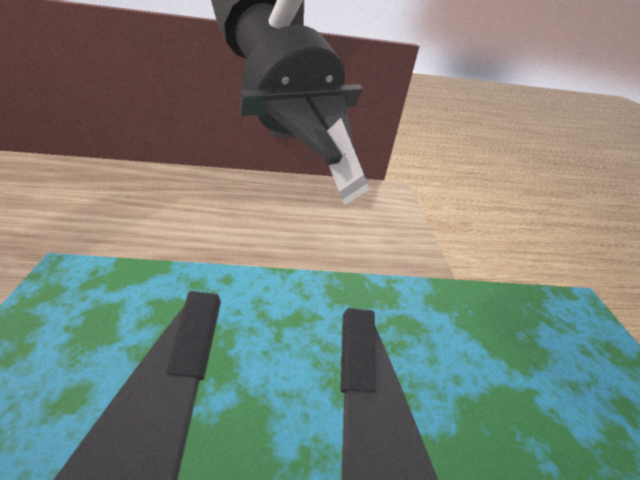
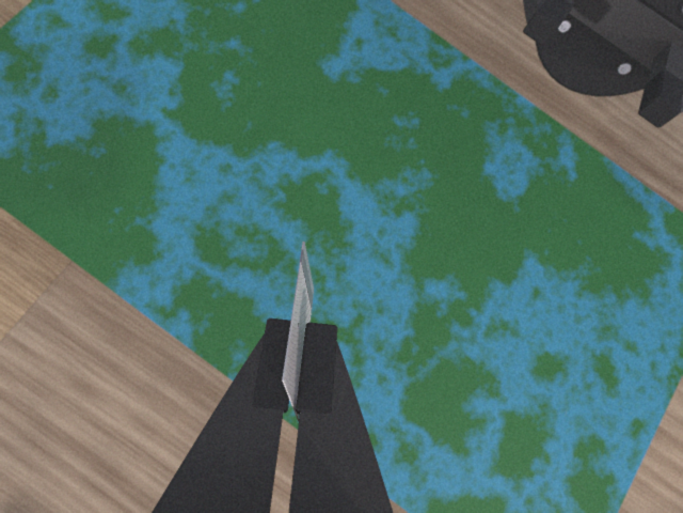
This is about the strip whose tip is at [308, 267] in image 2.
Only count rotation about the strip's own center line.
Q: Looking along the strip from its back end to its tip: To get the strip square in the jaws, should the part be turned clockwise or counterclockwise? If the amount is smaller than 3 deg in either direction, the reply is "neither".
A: clockwise
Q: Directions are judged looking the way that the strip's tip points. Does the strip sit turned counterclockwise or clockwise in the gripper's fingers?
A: counterclockwise
